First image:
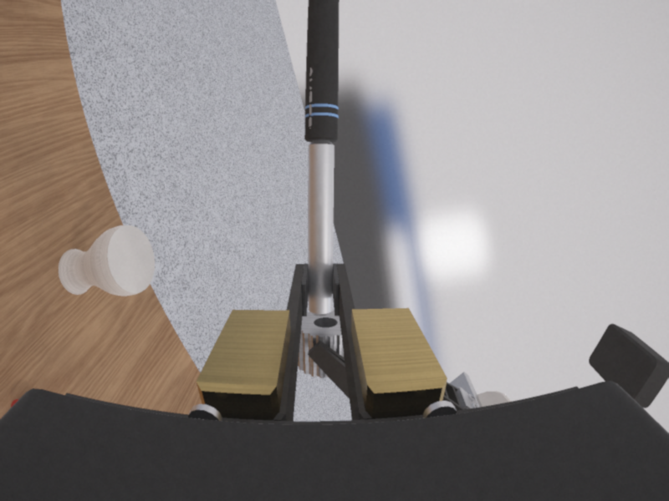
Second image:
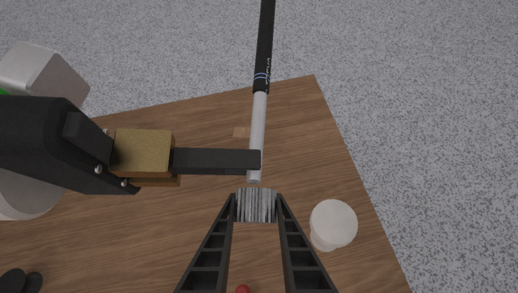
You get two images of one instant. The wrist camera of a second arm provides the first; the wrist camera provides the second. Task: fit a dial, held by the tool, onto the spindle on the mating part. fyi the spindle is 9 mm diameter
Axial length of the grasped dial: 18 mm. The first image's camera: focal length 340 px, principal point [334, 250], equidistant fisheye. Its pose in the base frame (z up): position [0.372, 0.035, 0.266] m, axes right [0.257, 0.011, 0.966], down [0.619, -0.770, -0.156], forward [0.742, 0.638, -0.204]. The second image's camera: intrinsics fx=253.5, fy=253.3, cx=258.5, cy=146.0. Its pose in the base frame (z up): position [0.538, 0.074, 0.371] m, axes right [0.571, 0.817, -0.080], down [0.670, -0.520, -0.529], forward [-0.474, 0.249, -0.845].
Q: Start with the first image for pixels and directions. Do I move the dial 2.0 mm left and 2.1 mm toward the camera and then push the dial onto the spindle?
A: Not yet. Tilt the dial's back end 3° toward the camera, pivoting on its leading end. Then make that move, and push it straight on.
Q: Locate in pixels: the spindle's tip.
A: [320, 313]
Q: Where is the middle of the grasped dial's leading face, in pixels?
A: [325, 322]
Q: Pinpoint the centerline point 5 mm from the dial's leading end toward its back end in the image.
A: [325, 333]
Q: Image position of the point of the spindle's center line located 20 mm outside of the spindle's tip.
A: [320, 359]
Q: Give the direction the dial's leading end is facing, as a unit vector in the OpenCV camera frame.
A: [0.01, -0.97, -0.24]
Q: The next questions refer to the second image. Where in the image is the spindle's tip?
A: [253, 183]
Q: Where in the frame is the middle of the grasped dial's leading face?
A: [256, 191]
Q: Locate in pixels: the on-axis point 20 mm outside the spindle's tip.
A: [250, 218]
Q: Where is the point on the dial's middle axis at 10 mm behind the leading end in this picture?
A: [255, 208]
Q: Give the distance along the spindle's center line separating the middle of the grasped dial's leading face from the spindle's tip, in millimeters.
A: 4.6
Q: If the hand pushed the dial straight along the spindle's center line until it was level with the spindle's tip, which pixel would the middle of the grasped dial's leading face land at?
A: [256, 183]
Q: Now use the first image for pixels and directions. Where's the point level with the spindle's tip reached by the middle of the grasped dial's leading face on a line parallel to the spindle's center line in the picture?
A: [325, 311]
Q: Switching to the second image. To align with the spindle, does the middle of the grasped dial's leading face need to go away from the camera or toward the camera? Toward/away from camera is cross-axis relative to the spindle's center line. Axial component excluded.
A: away
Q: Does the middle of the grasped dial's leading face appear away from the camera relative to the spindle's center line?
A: no
